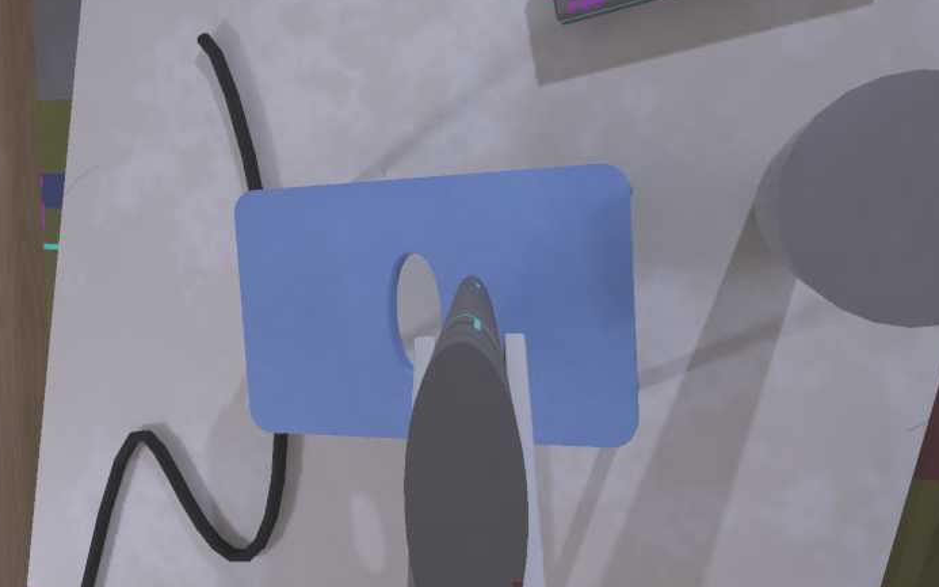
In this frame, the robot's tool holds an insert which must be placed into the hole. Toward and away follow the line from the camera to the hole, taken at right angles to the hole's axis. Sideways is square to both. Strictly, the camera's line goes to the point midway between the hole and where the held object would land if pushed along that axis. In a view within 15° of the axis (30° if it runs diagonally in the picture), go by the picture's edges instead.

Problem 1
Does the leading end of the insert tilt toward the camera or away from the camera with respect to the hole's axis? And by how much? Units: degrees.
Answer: 16° away
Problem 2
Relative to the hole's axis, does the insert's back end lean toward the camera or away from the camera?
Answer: toward
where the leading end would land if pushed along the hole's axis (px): (489, 327)
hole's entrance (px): (415, 314)
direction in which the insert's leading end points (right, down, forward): [0.02, -0.06, 1.00]
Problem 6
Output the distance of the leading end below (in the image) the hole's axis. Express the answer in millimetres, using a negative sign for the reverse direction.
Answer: 11.5
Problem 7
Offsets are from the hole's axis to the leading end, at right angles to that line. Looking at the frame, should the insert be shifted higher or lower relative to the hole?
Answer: Higher
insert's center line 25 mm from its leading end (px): (472, 352)
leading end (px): (473, 336)
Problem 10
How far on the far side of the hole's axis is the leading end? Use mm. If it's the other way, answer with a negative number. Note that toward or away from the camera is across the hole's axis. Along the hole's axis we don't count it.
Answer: -17.9
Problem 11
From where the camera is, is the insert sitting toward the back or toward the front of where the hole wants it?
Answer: front
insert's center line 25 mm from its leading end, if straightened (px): (439, 356)
